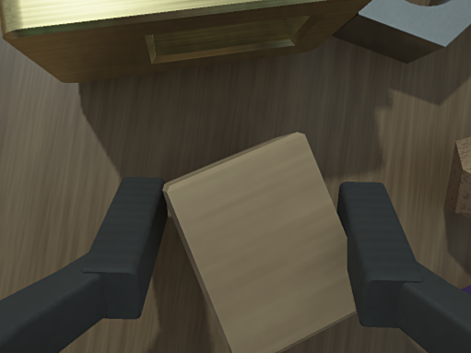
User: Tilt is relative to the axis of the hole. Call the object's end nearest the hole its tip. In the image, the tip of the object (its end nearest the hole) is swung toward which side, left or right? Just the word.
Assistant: left

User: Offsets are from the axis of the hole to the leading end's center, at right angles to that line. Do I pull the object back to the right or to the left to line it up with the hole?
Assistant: right

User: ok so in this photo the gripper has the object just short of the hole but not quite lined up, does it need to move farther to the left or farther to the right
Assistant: farther to the right

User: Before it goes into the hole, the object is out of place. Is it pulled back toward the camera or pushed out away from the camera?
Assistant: Pushed out

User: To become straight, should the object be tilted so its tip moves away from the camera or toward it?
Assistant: It should be tilted so its tip moves away from the camera.

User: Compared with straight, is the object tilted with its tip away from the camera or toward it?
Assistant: It's tilted with its tip toward the camera.

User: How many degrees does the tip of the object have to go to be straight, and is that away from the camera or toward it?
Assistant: 2.8°, away from the camera
